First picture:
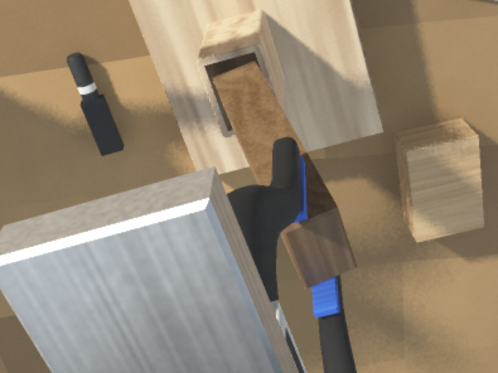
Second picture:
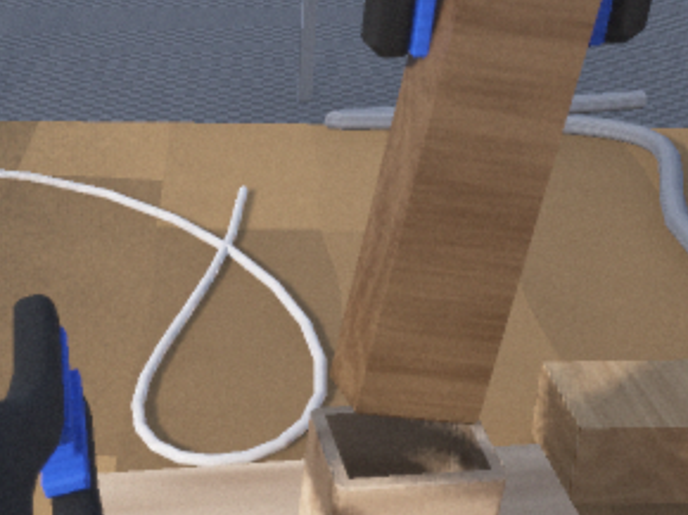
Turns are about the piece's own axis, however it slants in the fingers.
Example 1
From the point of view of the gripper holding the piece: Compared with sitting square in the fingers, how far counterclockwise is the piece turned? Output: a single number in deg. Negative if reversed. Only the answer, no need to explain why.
1
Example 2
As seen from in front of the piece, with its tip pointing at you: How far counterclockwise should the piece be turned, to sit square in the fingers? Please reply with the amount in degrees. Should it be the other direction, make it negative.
1
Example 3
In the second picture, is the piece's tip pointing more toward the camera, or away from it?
away
